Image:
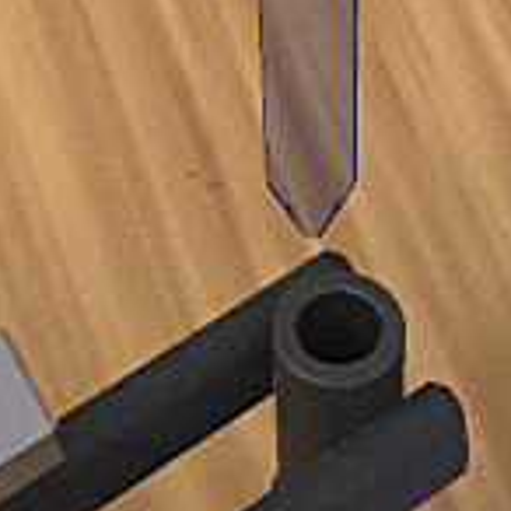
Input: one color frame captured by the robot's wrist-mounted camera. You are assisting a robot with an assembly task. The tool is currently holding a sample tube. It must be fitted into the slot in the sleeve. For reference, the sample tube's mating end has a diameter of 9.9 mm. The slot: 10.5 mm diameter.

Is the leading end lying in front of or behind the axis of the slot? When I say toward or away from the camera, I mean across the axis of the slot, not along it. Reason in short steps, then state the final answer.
Leading end at (312, 230), slot at (338, 325)
Gap along the axis ≈ 23.0 mm
Pushed straight in, it lands at (315, 359)
Its miss has a component of 34.0 px toward the viewer
Scale that way ≈ 7.23 px/mm
Offset = 34.0 / 7.23 = 4.7 mm
Final answer: in front
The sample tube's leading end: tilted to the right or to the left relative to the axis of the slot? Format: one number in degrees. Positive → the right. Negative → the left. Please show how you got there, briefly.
Leading end at (312, 230)
30 mm back along its center line: (308, 24)
If it were straight, that would be at (308, 29)
The difference has a component of 0.1 px to the right
At about 10.02 px/mm, that's 0.1 / 10.02 = 0.0 mm
Its back end leans asin(0.0 / 30) = 0° that way
Final answer: 0
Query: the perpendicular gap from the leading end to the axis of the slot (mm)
5.5 mm
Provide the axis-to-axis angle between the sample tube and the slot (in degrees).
1°
